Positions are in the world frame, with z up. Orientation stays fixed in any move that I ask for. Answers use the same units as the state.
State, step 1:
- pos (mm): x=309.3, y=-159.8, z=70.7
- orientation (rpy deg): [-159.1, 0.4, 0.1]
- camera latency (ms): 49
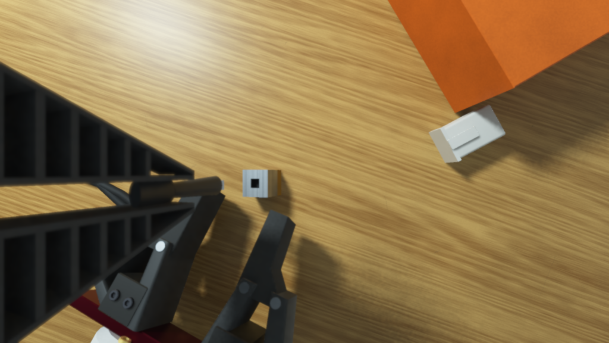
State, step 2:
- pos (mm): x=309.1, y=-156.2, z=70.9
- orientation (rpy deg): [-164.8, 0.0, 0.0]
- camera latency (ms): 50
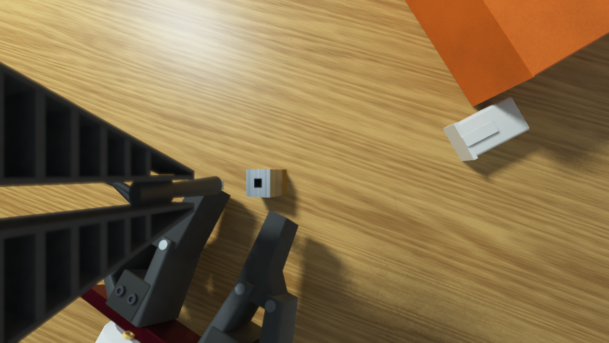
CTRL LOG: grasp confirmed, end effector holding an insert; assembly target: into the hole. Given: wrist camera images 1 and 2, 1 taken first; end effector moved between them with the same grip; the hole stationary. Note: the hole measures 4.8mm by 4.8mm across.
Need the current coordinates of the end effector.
x=309.1, y=-156.2, z=70.9
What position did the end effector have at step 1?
x=309.3, y=-159.8, z=70.7
